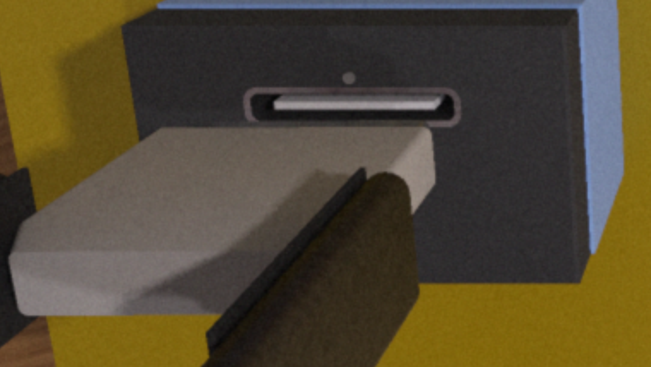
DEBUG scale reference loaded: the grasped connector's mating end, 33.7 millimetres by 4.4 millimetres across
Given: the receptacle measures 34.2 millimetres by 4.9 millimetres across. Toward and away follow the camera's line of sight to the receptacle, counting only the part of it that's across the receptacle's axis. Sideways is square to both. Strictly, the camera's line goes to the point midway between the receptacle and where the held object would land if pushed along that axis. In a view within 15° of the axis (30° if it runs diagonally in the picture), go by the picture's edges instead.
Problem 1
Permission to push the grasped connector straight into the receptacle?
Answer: Yes. It's lined up and straight, so push it straight in.
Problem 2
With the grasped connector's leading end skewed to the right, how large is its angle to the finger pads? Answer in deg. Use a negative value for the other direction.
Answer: 0
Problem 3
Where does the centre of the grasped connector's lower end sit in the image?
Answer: (323, 132)
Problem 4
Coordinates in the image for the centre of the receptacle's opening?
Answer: (352, 107)
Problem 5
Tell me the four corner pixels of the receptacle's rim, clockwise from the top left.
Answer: (249, 93), (453, 93), (455, 120), (252, 120)
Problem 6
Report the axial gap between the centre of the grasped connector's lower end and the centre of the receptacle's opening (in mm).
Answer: 10.9
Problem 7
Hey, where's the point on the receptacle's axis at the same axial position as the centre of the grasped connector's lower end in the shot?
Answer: (323, 133)
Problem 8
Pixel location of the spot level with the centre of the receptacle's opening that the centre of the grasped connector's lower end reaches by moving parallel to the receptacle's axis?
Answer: (352, 106)
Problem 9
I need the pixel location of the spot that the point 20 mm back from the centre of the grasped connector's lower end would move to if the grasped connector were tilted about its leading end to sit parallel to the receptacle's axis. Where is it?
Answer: (259, 191)
